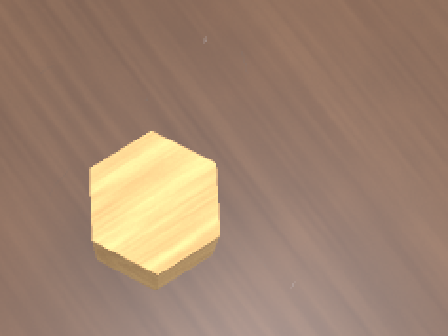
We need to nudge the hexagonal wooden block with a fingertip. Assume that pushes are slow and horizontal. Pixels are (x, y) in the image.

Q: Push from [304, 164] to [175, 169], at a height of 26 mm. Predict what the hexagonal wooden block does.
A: It slides, and turns counterclockwise by about 20° (seen from above).
